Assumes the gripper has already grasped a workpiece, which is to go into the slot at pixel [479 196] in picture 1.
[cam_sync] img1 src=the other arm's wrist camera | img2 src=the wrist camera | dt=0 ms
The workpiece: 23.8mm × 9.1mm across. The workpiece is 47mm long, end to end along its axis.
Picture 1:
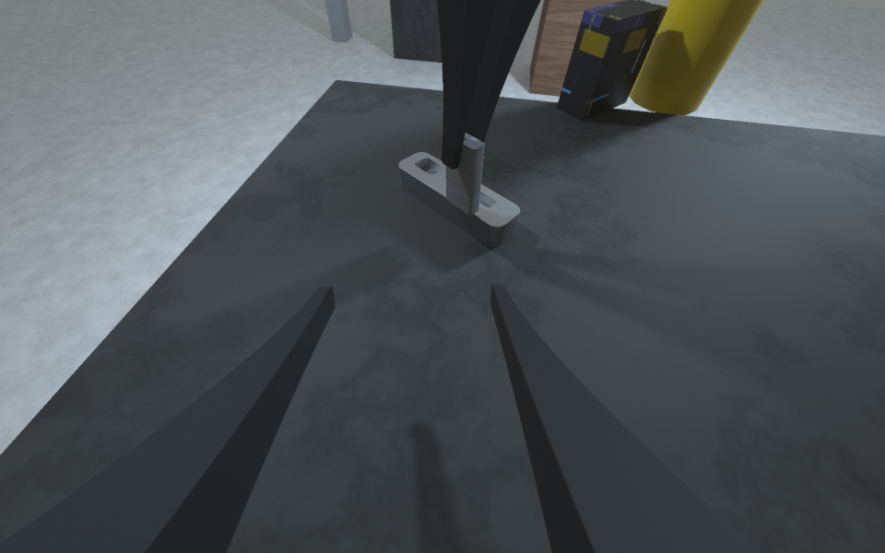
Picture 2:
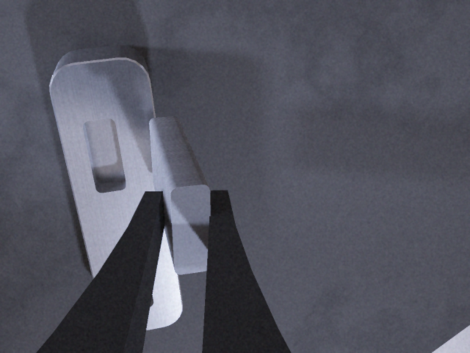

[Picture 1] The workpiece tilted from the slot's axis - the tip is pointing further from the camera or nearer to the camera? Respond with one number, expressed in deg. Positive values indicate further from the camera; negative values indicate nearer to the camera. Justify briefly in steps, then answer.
Tip at [462, 204]
30 mm back along its center line: [463, 164]
If it were straight, that would be at [465, 163]
The difference has a component of 0.6 px nearer to the camera
At about 0.98 px/mm, that's 0.6 / 0.98 = 0.6 mm
Its back end leans asin(0.6 / 30) = 1° that way, so its tip points further from the camera
Answer: 1
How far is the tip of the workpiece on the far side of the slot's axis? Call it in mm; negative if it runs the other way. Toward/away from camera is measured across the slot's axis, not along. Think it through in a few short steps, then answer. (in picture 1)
Picture 1: tip at [462, 204], slot at [479, 196]
Picture 2: tip at [166, 153], slot at [105, 156]
Let g be the gap along the axis, d the offset away from picture 1's camera, and s the offset to the right in picture 1
s ≈ -11.2 mm
In picture 1 it looks -6.0 mm out along the axis: 0.79 g + 0.61 d + 0.02 s = -6.0
In picture 2 it looks 18.2 mm across the axis (right is positive): -0.65 d - 0.76 s = 18.2
Solving: g = 4.2 mm, d = -14.9 mm
Answer: -14.9
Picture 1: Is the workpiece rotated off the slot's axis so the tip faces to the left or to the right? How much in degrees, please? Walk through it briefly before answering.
Tip at [462, 204]
30 mm back along its center line: [463, 164]
If it were straight, that would be at [465, 163]
The difference has a component of 2.2 px to the left
At about 1.7 px/mm, that's 2.2 / 1.7 = 1.3 mm
Its back end leans asin(1.3 / 30) = 2° that way, so its tip points to the right
Answer: right, 2 degrees
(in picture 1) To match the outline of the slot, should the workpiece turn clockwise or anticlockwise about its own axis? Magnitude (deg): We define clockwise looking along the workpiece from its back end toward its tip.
anticlockwise, 4 degrees
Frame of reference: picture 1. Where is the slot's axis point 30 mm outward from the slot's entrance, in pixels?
[485, 158]
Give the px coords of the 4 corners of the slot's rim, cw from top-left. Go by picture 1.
[462, 191], [471, 185], [498, 201], [489, 208]
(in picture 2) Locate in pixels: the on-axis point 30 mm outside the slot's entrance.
[103, 201]
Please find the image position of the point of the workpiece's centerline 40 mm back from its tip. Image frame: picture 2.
[187, 217]
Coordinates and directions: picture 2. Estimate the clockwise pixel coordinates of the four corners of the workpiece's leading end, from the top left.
[148, 118], [179, 115], [182, 185], [153, 189]
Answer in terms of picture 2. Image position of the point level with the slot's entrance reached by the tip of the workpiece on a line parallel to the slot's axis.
[164, 148]
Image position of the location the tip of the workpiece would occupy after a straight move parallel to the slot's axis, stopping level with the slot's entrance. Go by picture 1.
[461, 209]
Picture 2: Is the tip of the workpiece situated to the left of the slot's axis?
no
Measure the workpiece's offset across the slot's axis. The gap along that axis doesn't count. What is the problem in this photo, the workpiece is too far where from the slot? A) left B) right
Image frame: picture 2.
B
